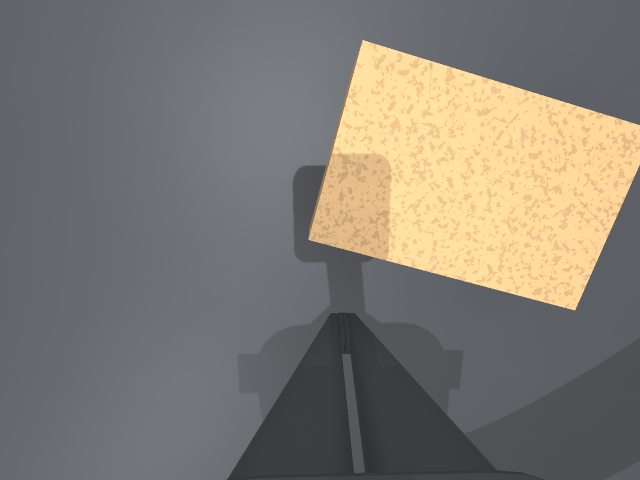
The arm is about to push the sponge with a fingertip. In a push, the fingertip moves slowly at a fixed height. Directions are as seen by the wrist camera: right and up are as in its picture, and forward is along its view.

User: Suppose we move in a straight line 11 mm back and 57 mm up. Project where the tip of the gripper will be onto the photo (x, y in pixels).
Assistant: [345, 172]

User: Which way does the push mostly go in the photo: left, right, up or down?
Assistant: up

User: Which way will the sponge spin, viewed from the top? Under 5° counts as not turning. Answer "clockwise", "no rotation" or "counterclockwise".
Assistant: clockwise
